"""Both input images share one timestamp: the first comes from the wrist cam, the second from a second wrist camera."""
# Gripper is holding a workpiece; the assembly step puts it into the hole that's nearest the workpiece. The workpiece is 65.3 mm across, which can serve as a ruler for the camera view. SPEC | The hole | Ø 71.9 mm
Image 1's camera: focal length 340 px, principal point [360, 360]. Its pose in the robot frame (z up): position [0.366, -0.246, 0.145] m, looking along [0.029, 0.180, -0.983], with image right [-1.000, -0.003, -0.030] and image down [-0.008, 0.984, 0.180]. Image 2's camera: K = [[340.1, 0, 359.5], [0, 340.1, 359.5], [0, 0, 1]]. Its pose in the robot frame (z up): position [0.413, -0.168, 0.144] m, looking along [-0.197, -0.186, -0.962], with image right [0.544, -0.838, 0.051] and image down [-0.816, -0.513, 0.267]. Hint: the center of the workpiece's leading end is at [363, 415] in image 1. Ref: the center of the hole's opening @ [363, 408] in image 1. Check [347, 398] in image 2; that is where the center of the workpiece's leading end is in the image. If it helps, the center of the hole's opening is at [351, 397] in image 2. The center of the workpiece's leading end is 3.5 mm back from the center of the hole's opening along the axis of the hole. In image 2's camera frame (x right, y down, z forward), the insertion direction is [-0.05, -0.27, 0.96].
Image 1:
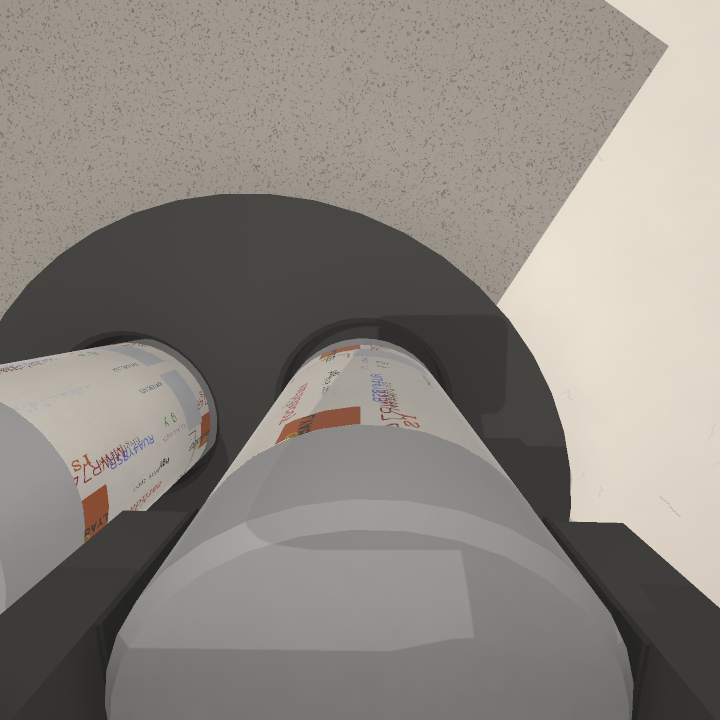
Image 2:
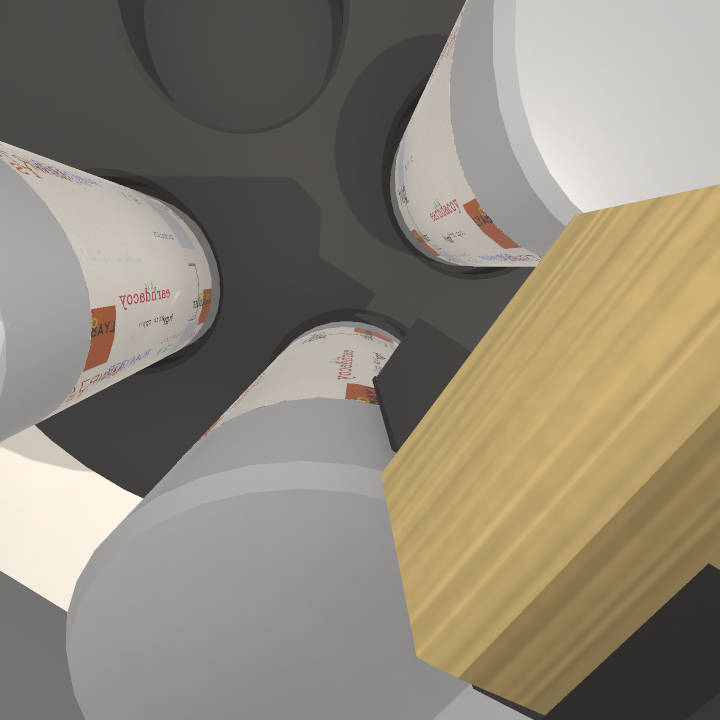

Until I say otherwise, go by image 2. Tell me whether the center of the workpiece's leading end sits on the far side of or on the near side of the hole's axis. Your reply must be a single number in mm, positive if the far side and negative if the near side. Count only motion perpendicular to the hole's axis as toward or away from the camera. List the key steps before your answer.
Image 2: leading end at [347, 398], hole at [351, 397]
Image 1: leading end at [363, 415], hole at [363, 408]
Let g be the gap along the axis, d the offset away from image 2's camera, and s the offset to the right in image 2
s ≈ -1.7 mm
In image 2 it looks 0.2 mm out along the axis: 0.37 g + 0.93 d + 0.01 s = 0.2
In image 1 it looks 3.1 mm out along the axis: 0.32 g - 0.6 d - 0.74 s = 3.1
Solving: g = 3.5 mm, d = -1.2 mm
Answer: -1.2
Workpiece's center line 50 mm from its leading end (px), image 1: [364, 487]
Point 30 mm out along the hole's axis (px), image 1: [361, 436]
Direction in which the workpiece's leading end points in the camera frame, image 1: [0.00, -0.23, 0.97]
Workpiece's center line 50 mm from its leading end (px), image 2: [339, 464]
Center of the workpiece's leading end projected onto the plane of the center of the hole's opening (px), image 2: [347, 394]
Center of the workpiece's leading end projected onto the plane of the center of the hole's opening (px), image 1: [363, 412]
